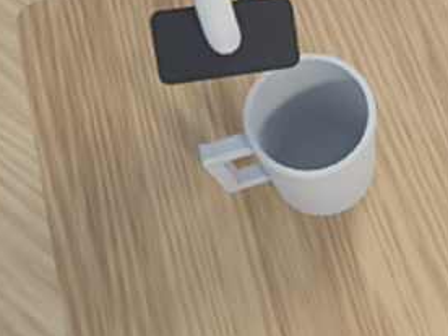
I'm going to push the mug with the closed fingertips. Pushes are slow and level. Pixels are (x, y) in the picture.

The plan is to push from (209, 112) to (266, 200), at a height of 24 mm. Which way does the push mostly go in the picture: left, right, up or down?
down

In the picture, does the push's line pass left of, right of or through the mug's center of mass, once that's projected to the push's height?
Left of it

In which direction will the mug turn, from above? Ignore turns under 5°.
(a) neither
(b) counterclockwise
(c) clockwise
b
